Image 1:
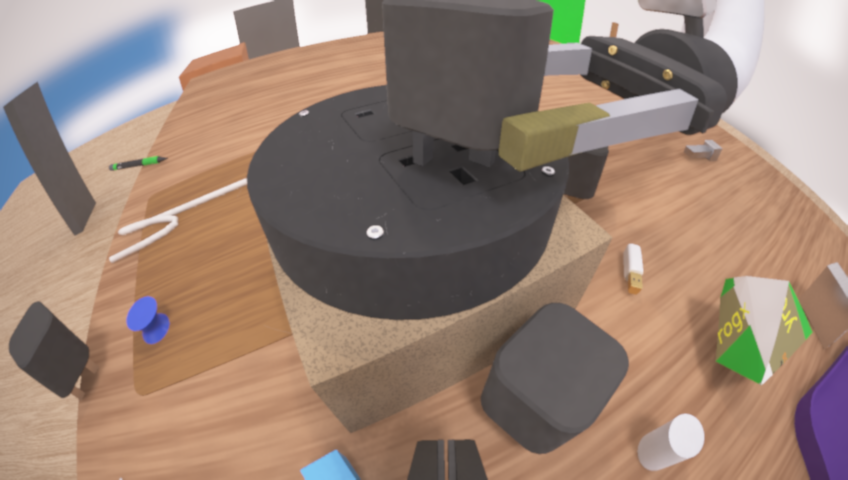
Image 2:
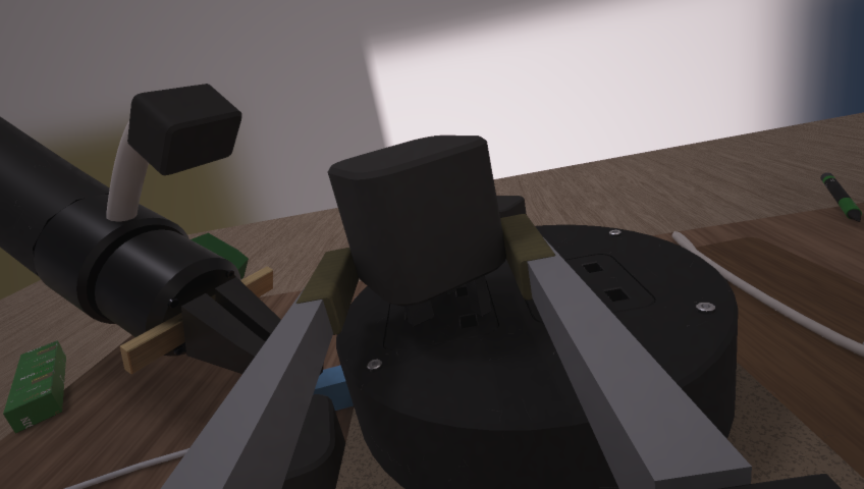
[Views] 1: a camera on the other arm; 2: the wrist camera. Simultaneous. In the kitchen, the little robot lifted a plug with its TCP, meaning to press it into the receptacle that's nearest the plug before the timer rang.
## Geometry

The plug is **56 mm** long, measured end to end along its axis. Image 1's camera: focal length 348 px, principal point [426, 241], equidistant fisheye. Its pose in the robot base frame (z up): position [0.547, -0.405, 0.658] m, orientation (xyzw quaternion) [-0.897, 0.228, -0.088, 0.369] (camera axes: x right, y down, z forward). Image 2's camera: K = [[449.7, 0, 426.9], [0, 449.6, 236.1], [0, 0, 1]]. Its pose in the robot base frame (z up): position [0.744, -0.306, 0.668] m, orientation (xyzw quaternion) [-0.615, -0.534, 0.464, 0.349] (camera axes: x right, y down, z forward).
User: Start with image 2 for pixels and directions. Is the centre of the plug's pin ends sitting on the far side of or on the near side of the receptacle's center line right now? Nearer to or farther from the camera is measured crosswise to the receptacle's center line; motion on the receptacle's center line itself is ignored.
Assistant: Near side
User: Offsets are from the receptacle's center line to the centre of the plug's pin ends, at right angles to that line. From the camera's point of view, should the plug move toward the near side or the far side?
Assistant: Toward the far side.
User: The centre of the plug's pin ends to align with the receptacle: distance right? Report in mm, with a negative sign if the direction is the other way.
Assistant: 0
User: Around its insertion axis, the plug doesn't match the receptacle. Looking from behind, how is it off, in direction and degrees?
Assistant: Counter-clockwise by 28°
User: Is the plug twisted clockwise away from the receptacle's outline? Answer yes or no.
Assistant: No
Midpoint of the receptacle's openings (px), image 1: [451, 164]
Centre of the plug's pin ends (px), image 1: [462, 155]
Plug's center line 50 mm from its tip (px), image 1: [470, 14]
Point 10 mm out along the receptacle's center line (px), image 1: [452, 139]
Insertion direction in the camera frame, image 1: [0.01, 0.70, 0.71]
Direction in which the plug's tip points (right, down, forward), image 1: [0.00, 0.69, 0.72]
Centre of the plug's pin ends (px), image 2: [440, 311]
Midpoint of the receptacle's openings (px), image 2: [439, 309]
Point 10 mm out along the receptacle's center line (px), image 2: [433, 284]
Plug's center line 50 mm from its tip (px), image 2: [407, 169]
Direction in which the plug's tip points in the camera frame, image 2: [0.21, 0.92, 0.33]
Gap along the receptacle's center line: 2 mm
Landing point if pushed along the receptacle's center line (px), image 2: [441, 316]
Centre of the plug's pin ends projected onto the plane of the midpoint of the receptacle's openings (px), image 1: [462, 160]
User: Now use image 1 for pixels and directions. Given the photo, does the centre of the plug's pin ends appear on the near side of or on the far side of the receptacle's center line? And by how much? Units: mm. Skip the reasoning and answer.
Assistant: Far side, 4 mm
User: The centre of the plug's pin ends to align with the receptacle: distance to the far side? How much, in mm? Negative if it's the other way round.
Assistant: -4
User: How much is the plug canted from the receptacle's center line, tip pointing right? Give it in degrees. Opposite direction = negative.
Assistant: -1
